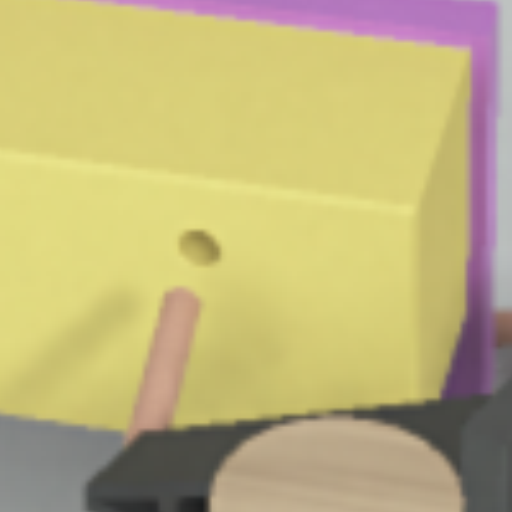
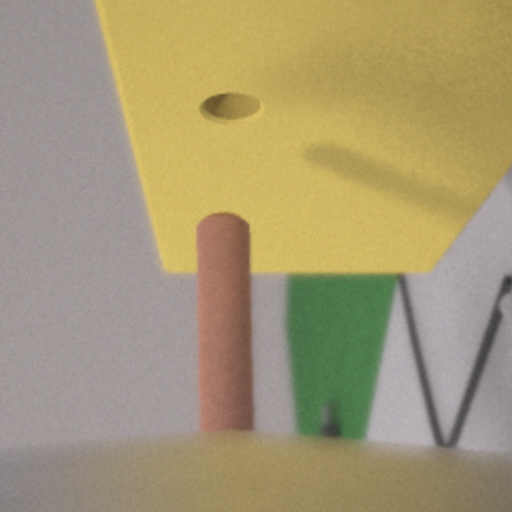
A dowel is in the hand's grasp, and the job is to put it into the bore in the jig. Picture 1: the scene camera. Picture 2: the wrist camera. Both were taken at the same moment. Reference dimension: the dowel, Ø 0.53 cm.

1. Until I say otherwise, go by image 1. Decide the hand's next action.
Tilt the dowel's tail end 5° to the left, pivoting on its tip. Shift the dowel 1 mm further from the camera. Then slide it straight in.
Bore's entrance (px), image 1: [198, 250]
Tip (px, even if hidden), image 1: [182, 299]
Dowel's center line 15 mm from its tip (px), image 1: [163, 374]
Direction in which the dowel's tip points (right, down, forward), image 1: [0.16, -0.46, 0.88]
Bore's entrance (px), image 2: [232, 109]
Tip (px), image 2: [223, 221]
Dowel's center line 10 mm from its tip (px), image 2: [225, 318]
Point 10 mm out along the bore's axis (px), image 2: [232, 205]
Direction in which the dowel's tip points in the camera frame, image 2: [-0.02, -0.99, 0.16]
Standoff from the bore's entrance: 12 mm
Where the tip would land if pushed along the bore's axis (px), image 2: [223, 105]
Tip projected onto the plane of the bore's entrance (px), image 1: [204, 245]
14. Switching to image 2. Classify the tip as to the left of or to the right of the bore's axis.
Left
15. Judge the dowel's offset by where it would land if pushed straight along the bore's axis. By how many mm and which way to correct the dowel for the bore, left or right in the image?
1 mm right
